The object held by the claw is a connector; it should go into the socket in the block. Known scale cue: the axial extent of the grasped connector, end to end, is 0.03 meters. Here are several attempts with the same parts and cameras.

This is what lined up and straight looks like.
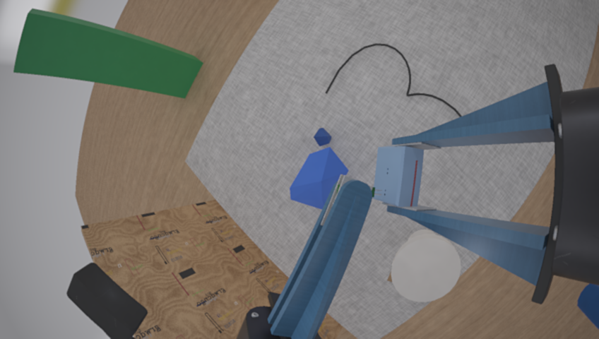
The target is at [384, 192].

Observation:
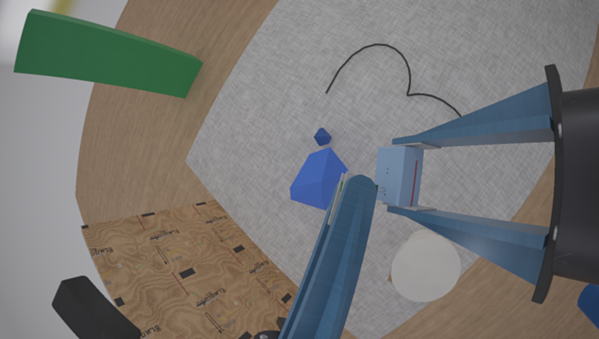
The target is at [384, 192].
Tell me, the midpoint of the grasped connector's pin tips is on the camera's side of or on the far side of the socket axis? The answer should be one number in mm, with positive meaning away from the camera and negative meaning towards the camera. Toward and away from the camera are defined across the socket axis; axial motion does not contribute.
-0.2

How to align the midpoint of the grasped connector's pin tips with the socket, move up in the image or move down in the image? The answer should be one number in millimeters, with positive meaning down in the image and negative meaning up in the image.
+1.7

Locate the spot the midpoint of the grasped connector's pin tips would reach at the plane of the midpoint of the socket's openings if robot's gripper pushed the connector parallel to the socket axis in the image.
[385, 189]

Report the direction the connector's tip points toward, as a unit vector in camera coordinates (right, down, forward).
[0.96, 0.08, 0.27]

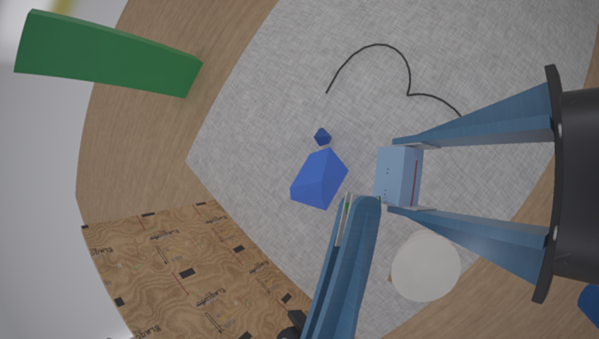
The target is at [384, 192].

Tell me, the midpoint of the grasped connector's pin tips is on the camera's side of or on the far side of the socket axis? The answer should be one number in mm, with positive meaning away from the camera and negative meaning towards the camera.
-2.7

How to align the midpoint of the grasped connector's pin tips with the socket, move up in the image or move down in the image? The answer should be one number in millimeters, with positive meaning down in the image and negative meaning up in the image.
-3.9

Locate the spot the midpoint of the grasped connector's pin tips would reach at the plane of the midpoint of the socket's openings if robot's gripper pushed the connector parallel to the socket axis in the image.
[387, 199]

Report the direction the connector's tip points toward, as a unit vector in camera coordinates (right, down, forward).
[0.91, -0.11, 0.41]
